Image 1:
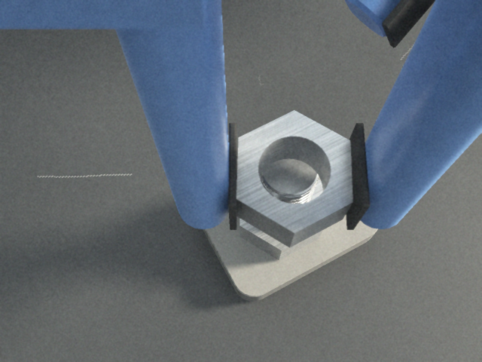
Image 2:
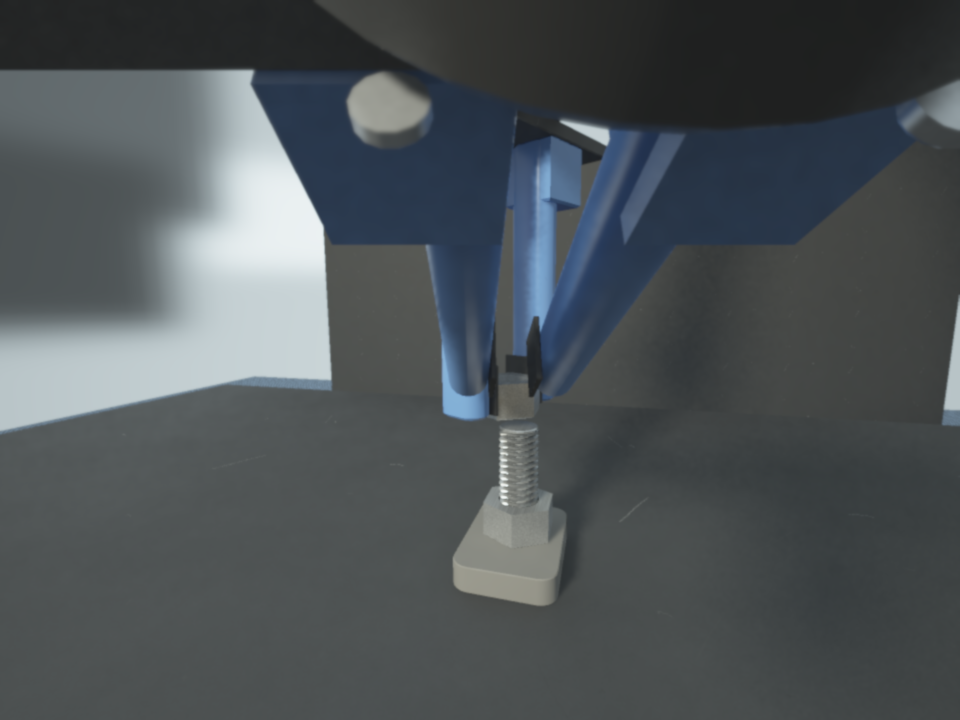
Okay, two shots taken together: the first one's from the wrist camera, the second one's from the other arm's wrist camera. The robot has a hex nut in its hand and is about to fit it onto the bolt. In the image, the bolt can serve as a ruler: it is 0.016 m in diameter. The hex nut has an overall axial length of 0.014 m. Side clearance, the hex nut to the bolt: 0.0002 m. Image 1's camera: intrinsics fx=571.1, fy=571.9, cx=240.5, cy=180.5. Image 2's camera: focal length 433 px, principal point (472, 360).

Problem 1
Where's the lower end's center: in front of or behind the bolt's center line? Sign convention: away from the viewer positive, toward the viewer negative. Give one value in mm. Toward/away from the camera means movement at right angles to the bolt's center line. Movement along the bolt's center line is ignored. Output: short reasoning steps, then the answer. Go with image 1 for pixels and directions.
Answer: Image 1: lower end at (289, 189), bolt at (289, 167)
Image 2: lower end at (505, 411), bolt at (518, 425)
Let g be the gap along the axis, d the offset away from image 1's camera, and s the offset to the right in image 1
s ≈ 1.2 mm
In image 1 it looks -5.3 mm out along the axis: 0.38 g + 0.93 d - 0.01 s = -5.3
In image 2 it looks 5.7 mm out along the axis: 0.96 g - 0.22 d - 0.17 s = 5.7
Solving: g = 4.4 mm, d = -7.5 mm
Answer: -7.5
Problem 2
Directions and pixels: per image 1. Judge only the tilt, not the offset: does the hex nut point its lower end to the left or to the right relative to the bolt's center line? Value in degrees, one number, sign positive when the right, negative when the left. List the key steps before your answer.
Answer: Lower end at (289, 189)
10 mm back along its center line: (293, 174)
If it were straight, that would be at (293, 174)
The difference has a component of 0.0 px to the right
At about 4.36 px/mm, that's 0.0 / 4.36 = 0.0 mm
Its upper end leans asin(0.0 / 10) = 0° that way
Answer: 0
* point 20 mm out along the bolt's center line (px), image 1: (297, 134)
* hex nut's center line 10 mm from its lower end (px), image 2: (505, 387)
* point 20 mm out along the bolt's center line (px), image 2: (519, 375)
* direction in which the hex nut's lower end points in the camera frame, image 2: [0.01, 0.99, 0.13]
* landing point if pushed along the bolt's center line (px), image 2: (505, 421)
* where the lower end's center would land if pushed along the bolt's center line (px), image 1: (288, 195)
